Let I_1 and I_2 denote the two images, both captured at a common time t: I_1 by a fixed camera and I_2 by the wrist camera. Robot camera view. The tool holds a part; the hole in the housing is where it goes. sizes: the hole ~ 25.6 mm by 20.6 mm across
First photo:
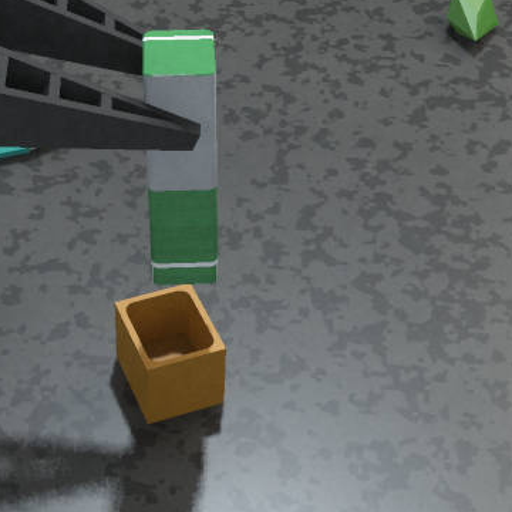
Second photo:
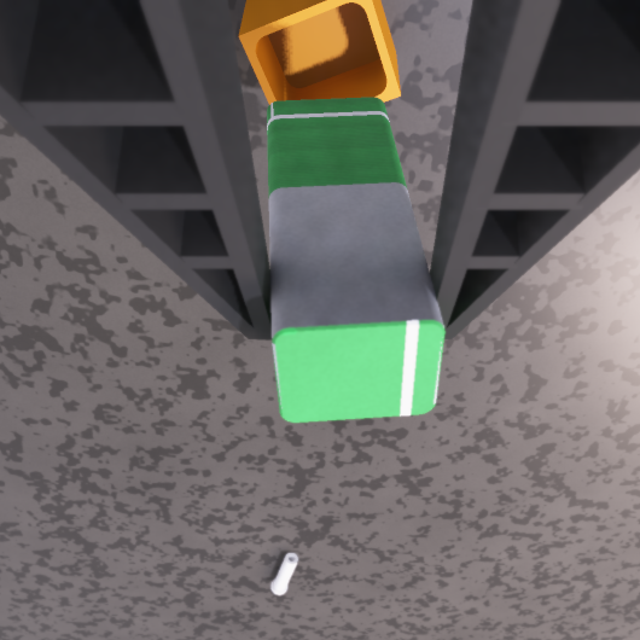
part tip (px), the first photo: (184, 258)
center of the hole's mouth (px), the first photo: (169, 325)
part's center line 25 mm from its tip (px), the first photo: (182, 188)
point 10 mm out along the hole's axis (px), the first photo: (169, 300)
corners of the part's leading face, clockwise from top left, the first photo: (152, 234), (215, 233), (218, 284), (151, 286)
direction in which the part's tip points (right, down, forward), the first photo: [0.02, 0.82, 0.57]
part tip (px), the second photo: (327, 143)
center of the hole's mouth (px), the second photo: (322, 67)
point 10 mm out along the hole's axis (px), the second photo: (321, 87)
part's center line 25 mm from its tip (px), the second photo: (336, 210)
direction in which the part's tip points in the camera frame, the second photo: [-0.09, -0.75, 0.66]
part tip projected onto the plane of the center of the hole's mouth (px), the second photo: (328, 86)
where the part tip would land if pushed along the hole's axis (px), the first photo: (183, 321)

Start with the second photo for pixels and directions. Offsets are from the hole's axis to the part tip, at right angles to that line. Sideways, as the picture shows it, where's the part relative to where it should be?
Too far right

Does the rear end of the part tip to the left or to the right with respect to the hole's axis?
right

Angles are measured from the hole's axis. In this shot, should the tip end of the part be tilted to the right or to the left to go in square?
It should be tilted to the right.

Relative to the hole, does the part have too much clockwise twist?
Yes.

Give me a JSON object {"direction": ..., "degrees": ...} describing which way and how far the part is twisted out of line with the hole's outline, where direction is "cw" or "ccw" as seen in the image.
{"direction": "cw", "degrees": 20}

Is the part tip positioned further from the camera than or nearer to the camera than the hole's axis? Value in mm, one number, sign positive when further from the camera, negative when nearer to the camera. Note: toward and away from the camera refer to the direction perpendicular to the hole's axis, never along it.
4.2

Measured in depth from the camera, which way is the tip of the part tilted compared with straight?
Away from the camera

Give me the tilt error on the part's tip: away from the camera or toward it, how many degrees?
Away from the camera, 2°

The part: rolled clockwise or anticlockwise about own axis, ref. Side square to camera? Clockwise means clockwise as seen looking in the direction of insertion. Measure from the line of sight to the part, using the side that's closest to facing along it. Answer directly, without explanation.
clockwise
